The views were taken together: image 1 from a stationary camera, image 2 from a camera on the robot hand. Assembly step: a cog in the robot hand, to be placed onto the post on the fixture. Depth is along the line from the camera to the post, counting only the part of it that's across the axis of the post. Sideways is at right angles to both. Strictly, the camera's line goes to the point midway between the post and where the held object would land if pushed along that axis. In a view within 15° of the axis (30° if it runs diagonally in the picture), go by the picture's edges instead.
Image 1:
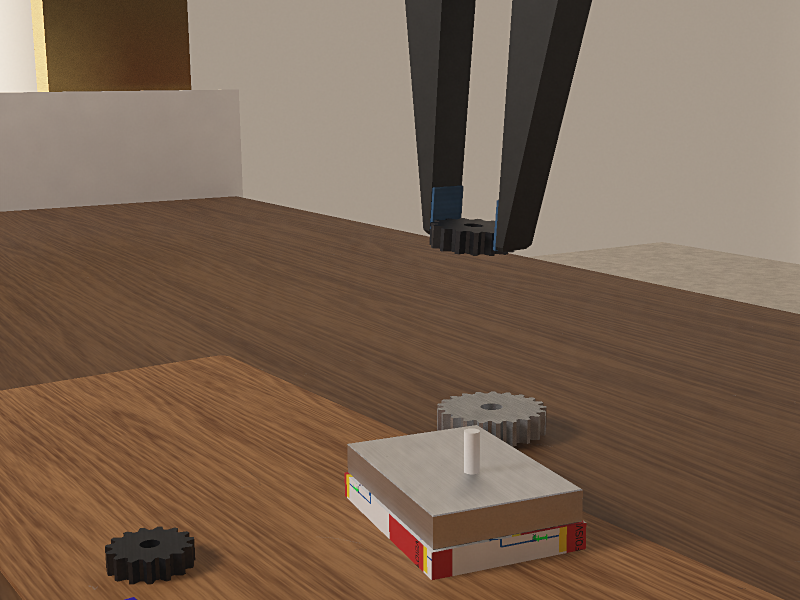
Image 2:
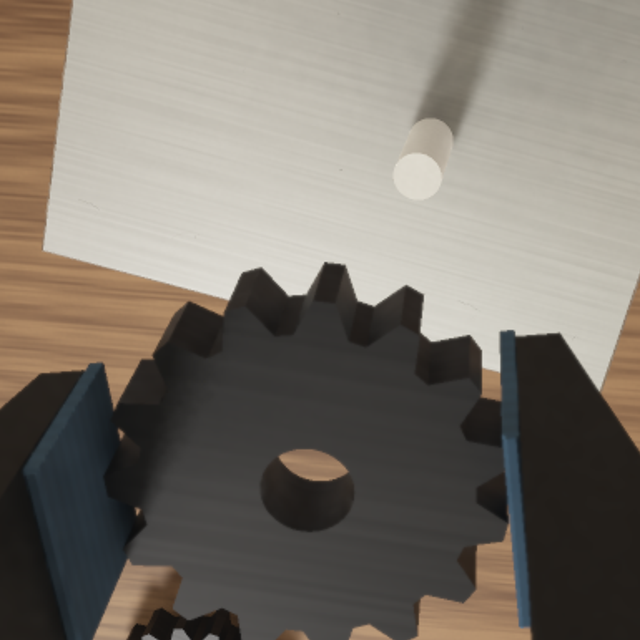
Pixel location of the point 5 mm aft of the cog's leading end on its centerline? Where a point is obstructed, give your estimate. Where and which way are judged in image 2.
(312, 469)
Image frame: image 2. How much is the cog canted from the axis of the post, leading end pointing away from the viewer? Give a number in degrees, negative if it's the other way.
+3
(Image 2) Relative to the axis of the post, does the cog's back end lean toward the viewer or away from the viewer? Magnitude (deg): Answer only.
3° toward
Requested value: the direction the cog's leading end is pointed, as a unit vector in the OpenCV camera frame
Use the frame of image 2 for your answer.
[0.02, -0.42, 0.91]
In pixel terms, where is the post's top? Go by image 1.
(471, 430)
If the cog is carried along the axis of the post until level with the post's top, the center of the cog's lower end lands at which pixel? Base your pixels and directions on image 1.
(471, 431)
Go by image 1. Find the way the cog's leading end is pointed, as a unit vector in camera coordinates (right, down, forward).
[-0.05, 0.97, 0.24]
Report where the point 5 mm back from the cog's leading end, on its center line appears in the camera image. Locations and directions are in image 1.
(472, 234)
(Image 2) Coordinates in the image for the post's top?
(417, 176)
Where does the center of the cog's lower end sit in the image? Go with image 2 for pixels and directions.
(318, 442)
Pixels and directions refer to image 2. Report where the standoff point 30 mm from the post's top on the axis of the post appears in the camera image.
(387, 256)
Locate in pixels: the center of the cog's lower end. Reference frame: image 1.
(471, 247)
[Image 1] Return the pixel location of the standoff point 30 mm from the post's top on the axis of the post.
(472, 358)
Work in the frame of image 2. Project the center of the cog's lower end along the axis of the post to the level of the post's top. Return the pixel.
(417, 177)
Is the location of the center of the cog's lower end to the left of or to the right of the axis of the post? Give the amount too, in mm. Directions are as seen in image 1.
0.1 mm left
